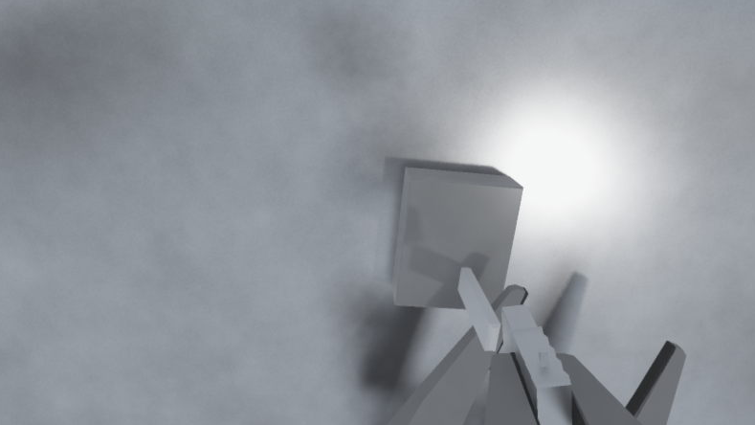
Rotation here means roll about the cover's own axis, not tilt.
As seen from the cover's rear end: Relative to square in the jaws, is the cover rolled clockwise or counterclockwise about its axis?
Counterclockwise
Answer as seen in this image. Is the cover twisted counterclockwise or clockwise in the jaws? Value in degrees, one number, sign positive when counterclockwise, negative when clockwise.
8
